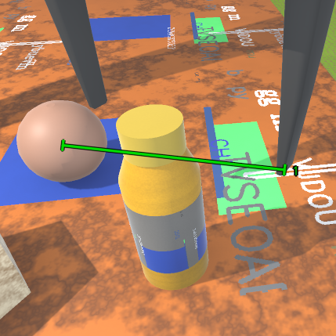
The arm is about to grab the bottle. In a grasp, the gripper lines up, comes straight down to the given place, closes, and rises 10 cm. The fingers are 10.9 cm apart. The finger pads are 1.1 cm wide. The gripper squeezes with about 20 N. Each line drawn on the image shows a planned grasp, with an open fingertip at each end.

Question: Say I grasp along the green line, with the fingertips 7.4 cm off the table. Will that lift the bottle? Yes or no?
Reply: Yes
